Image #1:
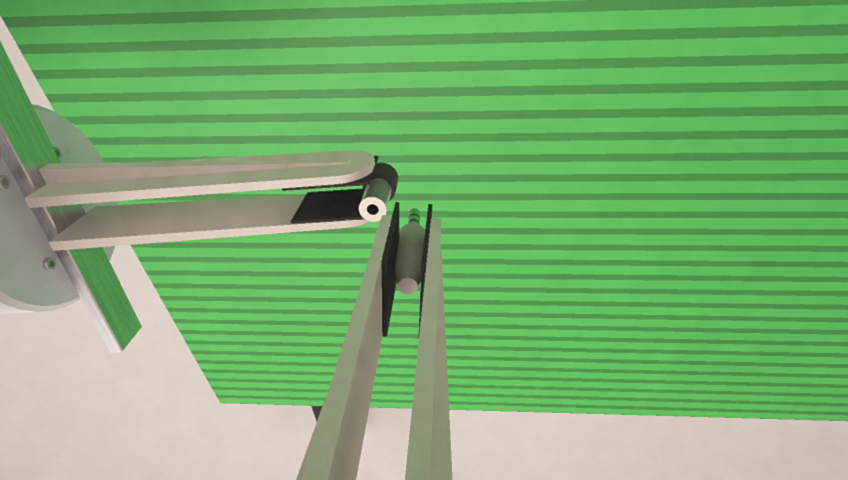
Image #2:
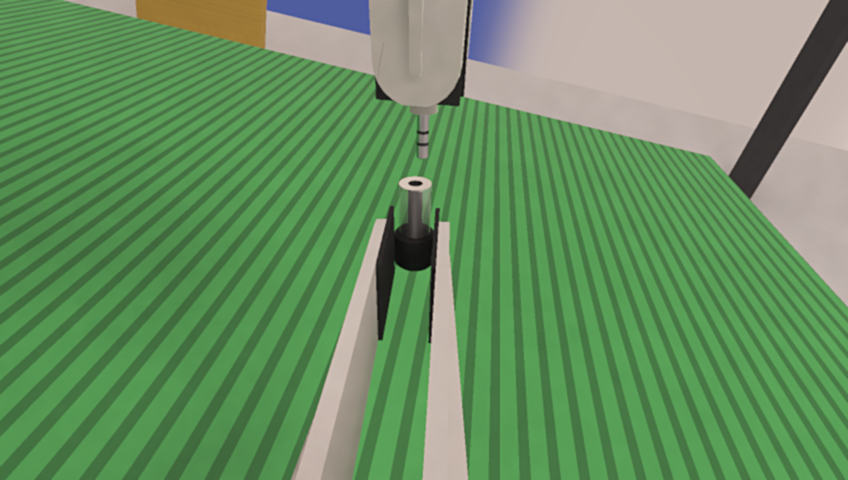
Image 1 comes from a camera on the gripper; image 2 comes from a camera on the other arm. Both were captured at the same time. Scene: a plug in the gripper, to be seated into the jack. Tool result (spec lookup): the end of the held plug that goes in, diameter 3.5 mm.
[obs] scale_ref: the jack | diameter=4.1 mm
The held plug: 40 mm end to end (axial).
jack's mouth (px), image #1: (372, 209)
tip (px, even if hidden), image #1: (414, 212)
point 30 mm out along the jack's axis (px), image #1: (357, 260)
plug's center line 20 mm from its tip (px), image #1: (411, 245)
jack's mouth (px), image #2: (415, 183)
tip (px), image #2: (422, 158)
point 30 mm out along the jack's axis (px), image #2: (416, 72)
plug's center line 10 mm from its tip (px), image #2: (422, 125)
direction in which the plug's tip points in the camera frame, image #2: [-0.03, 0.87, 0.49]
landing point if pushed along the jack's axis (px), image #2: (422, 163)
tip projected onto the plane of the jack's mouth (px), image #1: (415, 209)
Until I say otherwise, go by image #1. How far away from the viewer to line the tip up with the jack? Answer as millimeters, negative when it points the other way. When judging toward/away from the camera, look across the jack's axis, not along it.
3.6
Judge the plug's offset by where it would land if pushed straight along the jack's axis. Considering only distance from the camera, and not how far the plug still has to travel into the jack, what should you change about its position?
Move it farther from the camera
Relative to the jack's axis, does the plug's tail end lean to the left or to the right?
right
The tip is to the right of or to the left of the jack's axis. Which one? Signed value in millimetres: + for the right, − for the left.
13.5
